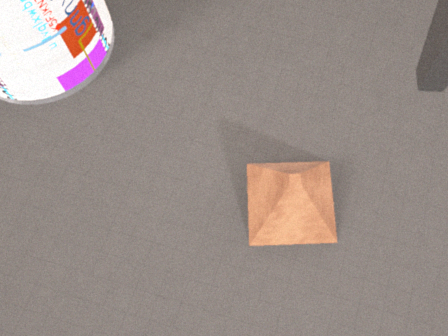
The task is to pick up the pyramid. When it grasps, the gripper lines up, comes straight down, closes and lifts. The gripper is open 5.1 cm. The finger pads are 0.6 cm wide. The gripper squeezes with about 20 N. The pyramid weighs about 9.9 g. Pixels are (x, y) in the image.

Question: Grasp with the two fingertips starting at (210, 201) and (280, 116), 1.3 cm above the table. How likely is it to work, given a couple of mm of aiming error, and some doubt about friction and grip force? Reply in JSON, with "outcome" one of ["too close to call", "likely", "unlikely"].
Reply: {"outcome": "unlikely"}
